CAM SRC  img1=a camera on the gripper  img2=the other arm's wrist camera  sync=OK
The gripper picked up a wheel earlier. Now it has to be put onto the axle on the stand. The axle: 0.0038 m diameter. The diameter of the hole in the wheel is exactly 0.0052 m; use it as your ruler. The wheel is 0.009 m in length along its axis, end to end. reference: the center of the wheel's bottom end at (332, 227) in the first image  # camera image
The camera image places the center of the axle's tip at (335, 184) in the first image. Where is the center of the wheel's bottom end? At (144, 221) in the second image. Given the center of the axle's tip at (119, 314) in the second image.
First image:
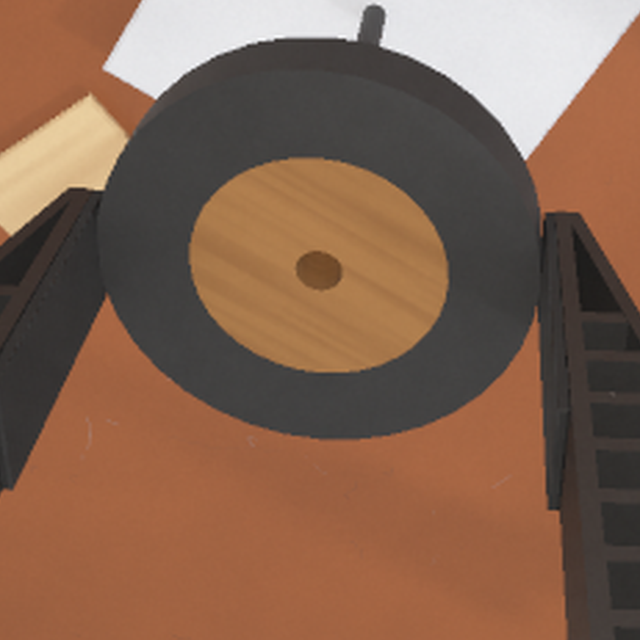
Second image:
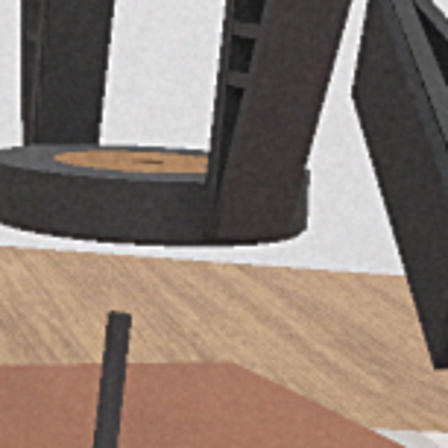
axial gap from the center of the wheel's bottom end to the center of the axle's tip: 14.4 mm
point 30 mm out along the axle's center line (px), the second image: (141, 117)

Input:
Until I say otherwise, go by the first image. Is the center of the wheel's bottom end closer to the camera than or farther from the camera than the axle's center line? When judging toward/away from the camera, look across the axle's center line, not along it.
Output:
closer

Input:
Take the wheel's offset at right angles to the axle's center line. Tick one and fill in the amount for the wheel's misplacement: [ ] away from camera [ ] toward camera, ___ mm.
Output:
Toward camera, 2.1 mm

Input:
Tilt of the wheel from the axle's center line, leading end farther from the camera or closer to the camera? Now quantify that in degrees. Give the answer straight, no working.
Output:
3 degrees closer

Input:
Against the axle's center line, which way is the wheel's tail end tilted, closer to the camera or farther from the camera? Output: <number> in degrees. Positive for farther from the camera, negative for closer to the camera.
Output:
3
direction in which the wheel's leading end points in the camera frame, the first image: [0.03, -0.53, 0.85]

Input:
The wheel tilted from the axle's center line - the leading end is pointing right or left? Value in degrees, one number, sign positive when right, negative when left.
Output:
2

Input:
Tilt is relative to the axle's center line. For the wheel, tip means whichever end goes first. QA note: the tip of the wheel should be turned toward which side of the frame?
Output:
Left
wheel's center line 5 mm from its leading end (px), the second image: (146, 188)

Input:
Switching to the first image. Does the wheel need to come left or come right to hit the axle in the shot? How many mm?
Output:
Left, 0.7 mm
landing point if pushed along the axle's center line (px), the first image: (344, 171)
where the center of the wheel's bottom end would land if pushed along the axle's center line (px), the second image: (134, 315)
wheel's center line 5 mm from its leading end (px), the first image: (325, 250)
